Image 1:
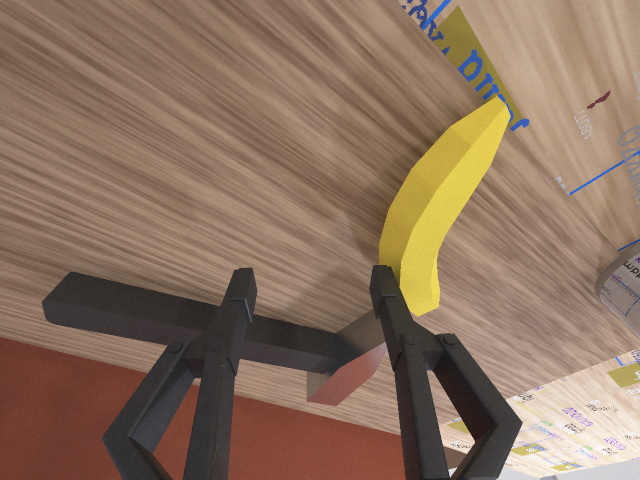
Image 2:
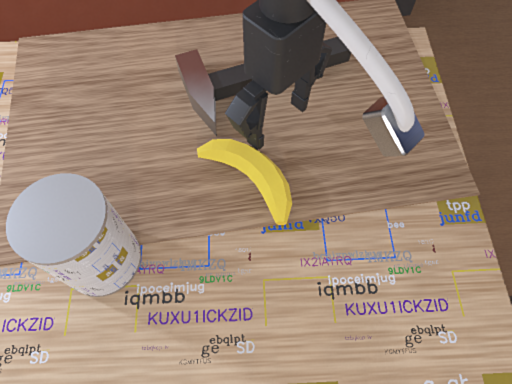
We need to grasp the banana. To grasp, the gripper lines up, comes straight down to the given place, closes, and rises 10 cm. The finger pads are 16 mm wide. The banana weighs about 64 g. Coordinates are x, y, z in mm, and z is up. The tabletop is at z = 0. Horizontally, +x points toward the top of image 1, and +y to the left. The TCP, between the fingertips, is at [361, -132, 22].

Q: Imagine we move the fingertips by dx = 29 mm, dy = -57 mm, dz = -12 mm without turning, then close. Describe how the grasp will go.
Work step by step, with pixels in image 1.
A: Open fingertips: [364, 220] and [484, 218]
Their height above the table: 10 mm
Way in: clear.
The fingers overlap it by 17 mm from their tips.
Width at the pads: 33 mm
Once gripped, the pads press on it about 5° from head-on.
Weight: about 64 g
Center of mass: [421, 240], 15 mm horizontally from the middle of where it's gripped
The pads can hold that.
Answer: It's held firmly, and lifts cleanly.
